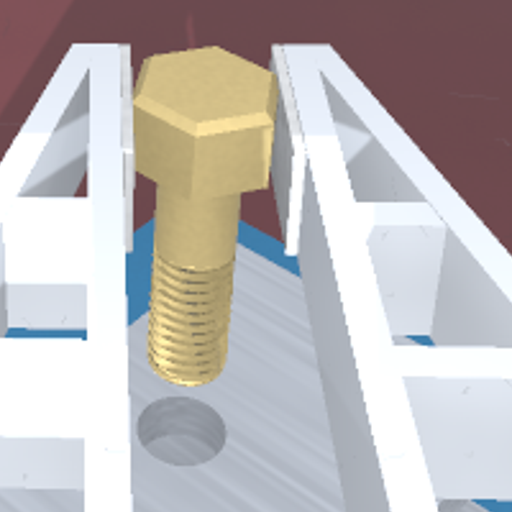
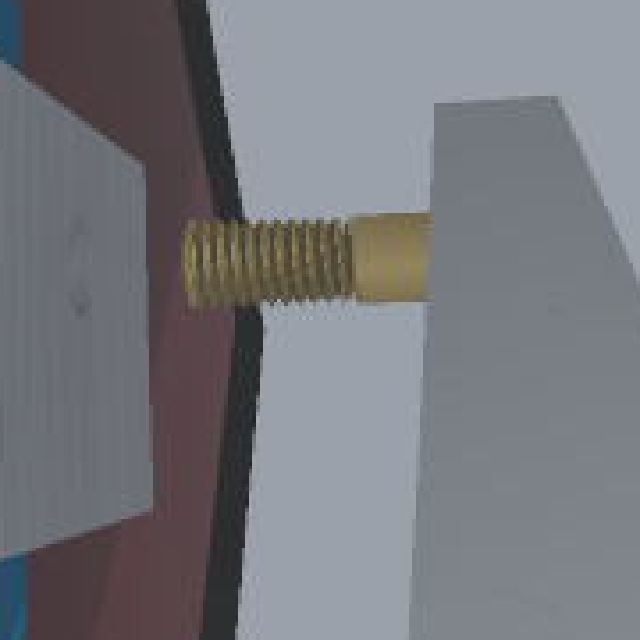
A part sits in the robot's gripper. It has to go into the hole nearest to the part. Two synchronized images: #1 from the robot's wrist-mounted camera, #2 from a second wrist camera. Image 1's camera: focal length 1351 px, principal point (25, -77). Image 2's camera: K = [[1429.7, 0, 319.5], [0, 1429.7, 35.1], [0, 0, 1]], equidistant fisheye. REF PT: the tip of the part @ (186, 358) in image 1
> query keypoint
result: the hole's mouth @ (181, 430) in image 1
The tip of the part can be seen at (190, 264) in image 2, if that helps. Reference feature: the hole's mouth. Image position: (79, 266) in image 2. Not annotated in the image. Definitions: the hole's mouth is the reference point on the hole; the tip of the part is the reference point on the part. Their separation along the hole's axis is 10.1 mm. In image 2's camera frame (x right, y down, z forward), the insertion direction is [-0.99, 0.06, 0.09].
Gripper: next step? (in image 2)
It's lined up and straight, so guide it straight in.

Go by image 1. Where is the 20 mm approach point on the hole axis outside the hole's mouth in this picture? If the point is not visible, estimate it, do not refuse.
(188, 280)

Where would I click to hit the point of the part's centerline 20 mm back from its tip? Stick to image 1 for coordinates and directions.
(198, 198)

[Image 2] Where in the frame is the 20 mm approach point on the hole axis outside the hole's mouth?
(302, 257)

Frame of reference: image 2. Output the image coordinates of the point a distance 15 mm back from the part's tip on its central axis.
(361, 259)

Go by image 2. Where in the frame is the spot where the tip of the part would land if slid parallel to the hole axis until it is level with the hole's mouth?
(79, 268)

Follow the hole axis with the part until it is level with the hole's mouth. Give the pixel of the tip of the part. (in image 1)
(182, 432)
